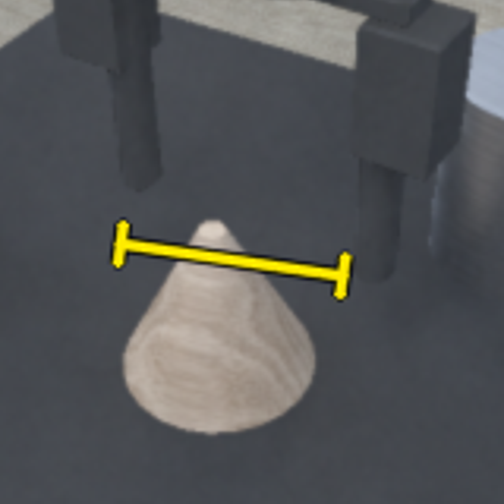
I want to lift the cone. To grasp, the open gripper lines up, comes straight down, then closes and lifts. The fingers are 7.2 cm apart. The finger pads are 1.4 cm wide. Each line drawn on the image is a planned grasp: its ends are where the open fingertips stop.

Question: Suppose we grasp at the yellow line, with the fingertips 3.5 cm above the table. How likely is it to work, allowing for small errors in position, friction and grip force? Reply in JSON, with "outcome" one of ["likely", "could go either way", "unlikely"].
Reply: {"outcome": "unlikely"}
